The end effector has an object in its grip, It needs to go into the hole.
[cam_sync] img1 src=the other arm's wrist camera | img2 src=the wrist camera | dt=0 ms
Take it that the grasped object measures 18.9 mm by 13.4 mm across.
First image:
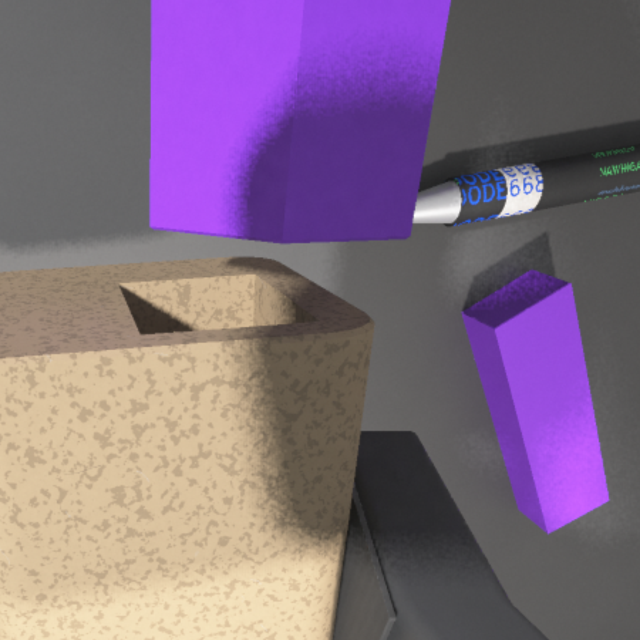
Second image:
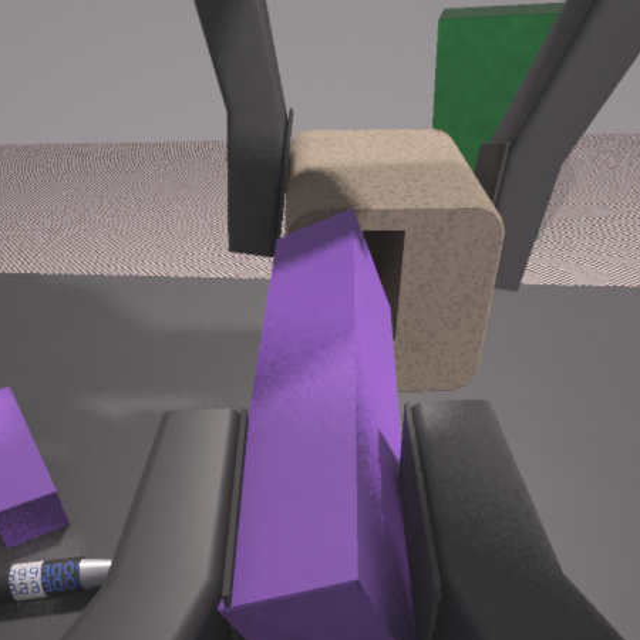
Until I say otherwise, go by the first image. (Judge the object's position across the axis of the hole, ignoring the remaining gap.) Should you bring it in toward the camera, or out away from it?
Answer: Out away from it
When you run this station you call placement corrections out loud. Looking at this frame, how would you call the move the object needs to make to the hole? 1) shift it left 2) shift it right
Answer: 1
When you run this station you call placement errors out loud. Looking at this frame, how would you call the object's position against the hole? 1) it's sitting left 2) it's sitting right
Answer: 2
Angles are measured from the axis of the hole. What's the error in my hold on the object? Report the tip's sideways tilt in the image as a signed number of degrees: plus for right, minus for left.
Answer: -2.3°
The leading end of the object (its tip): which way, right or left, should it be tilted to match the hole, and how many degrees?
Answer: Right, 2.3°
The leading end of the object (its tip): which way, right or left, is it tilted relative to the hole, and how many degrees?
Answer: Left, 2.3°
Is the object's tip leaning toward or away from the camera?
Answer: It's leaning toward the camera.
